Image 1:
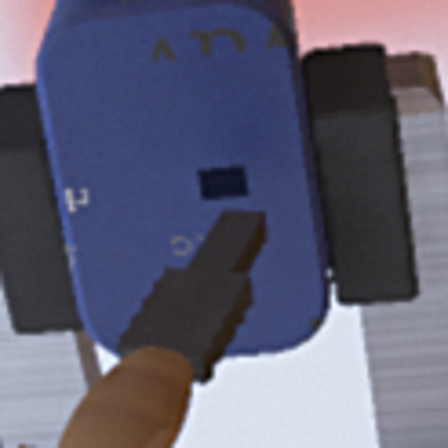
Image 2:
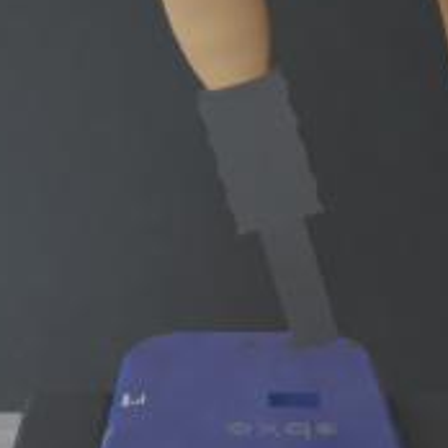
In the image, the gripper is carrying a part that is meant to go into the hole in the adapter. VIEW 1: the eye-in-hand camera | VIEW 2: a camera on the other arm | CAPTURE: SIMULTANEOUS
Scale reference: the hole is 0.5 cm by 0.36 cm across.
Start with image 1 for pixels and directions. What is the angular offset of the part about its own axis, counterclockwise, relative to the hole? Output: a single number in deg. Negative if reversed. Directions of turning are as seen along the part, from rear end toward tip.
-2
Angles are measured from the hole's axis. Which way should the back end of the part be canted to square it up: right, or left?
It should be canted right.
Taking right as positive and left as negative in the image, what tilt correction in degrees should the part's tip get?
-16°
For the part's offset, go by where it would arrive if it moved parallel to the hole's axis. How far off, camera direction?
1.2 mm too far from the camera.
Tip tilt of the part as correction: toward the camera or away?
As correction, the tip should be tilted 4° away from the camera.
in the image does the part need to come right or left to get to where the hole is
left
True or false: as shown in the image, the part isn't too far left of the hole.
True
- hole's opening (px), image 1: (223, 183)
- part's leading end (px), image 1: (246, 222)
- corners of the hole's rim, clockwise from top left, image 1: (196, 170), (244, 164), (249, 196), (202, 201)
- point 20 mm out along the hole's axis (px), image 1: (220, 275)
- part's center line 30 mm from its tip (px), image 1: (145, 391)
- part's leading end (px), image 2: (317, 339)
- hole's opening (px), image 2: (294, 400)
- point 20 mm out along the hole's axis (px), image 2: (294, 196)
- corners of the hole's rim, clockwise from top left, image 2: (267, 392), (318, 392), (321, 407), (269, 407)
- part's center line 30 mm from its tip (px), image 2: (226, 41)
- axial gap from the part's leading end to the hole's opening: 6.5 mm
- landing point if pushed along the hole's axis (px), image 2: (317, 406)
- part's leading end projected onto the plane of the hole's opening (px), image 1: (246, 194)
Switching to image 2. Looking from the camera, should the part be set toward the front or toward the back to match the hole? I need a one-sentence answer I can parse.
It should be set toward the back.
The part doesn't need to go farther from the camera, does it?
Yes, it does.
